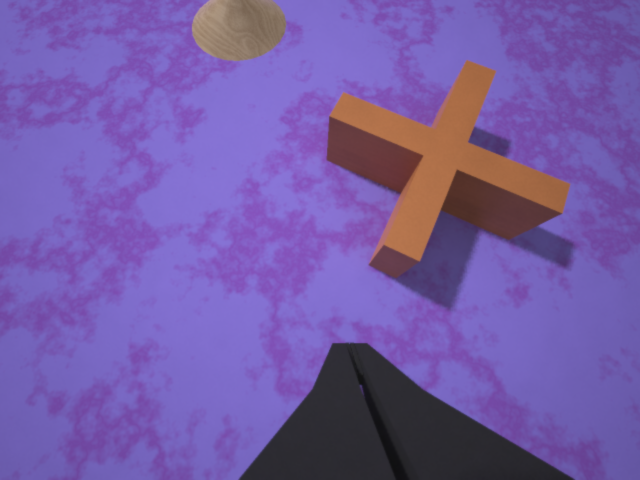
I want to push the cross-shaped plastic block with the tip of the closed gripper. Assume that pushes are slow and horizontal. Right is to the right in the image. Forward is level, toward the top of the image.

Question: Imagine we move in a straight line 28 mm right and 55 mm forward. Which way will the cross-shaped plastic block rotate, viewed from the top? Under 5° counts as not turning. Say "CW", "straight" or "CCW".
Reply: straight

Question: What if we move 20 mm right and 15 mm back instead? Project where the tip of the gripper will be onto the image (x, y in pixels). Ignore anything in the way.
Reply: [401, 386]

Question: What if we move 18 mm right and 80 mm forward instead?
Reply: [381, 176]
